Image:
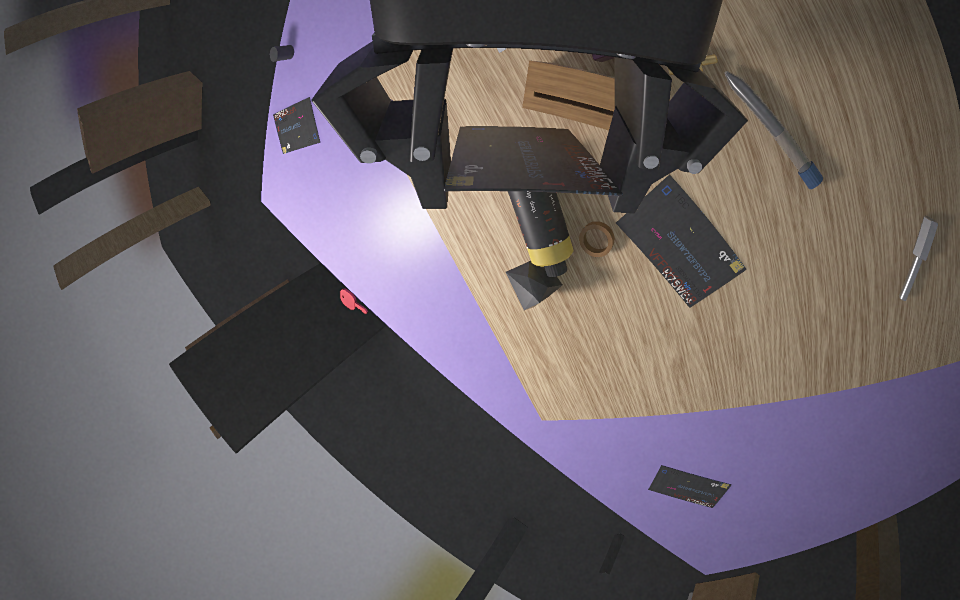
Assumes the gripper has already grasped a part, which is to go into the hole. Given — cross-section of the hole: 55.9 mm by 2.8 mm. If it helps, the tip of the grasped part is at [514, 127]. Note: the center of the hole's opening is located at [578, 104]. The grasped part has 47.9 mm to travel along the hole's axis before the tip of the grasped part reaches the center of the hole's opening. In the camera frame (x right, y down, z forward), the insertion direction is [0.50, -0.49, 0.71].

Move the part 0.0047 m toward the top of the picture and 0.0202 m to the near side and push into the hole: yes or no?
No. Swing the part's back end 13 degrees toward the top of the picture and 27 degrees to the far side, pivoting on its tip. Turn it 6 degrees clockwise, as seen from its back end. Then make that move, and guide it straight in.
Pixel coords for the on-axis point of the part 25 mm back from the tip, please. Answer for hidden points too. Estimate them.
[519, 139]
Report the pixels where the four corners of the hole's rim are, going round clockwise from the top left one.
[534, 91], [624, 114], [623, 119], [533, 96]
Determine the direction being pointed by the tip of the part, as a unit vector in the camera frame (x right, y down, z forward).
[0.01, -0.62, 0.78]
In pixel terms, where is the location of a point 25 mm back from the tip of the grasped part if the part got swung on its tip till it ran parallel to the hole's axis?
[490, 134]
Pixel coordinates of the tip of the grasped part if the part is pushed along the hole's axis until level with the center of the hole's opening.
[548, 118]
